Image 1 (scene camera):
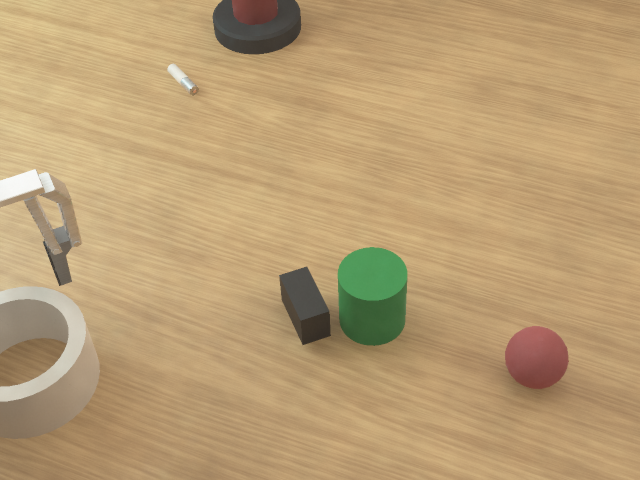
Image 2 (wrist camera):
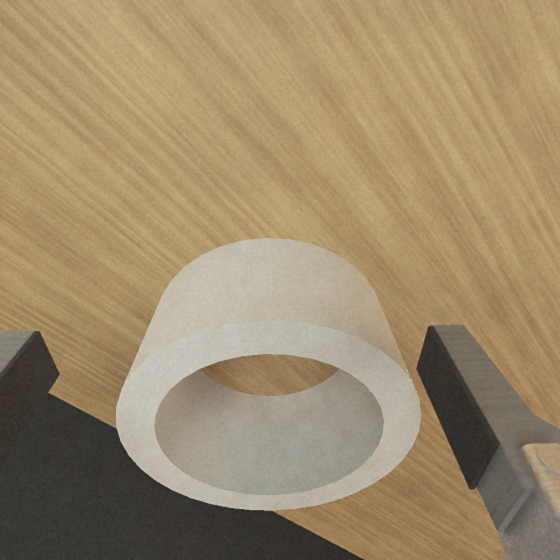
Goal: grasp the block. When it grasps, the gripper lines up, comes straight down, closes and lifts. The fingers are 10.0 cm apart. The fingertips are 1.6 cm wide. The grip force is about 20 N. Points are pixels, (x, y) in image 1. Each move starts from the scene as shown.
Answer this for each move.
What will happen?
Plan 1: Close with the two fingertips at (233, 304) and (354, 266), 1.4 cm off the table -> It's held firmly, and lifts cleanly.
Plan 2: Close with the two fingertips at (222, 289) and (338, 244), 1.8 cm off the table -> The fingers miss it, and close on air.
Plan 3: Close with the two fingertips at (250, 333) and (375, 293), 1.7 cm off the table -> A finger hits the plastic cylinder on the way in.
